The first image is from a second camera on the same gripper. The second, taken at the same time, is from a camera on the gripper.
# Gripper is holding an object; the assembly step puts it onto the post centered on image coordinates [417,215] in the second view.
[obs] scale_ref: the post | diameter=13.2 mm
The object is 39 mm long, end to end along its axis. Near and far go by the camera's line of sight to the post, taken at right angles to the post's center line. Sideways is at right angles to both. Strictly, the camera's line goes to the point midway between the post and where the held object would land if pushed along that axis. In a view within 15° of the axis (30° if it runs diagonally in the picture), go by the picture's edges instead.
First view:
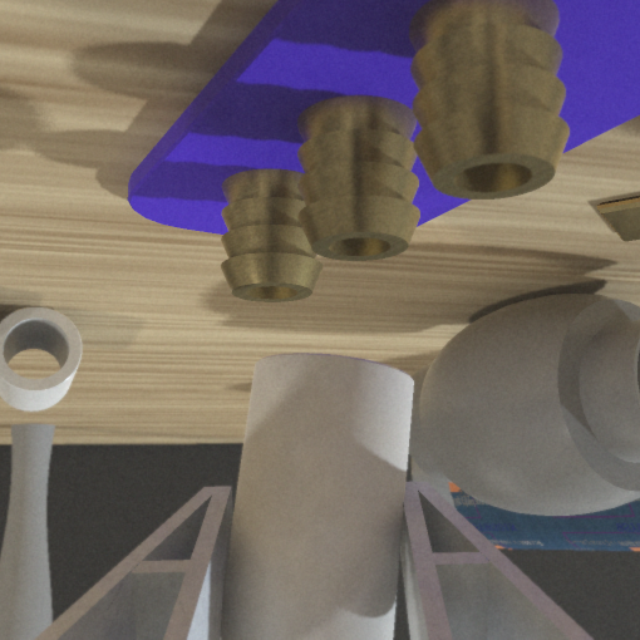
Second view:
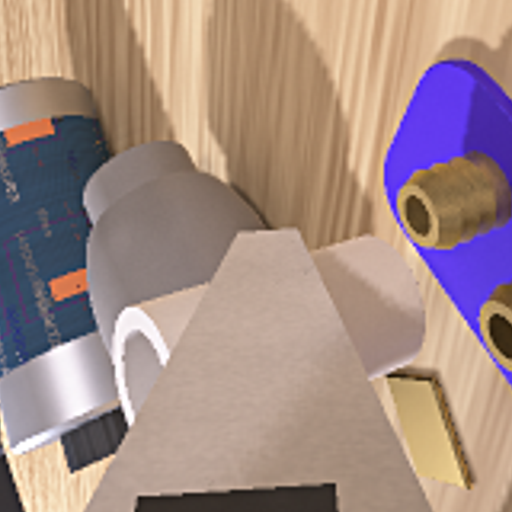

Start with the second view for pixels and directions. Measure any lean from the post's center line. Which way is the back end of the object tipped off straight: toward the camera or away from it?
The back end is tipped toward the camera.
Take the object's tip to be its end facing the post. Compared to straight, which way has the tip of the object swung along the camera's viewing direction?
Away from the camera
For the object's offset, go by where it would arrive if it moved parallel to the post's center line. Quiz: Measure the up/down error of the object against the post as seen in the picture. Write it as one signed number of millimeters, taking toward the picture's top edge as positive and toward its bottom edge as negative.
-9 mm
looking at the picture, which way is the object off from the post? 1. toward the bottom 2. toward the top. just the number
1
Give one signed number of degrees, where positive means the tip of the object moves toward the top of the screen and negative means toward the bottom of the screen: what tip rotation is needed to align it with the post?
3
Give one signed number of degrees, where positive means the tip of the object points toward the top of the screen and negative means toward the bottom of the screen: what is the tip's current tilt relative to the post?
-3
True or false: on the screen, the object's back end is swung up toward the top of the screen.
True
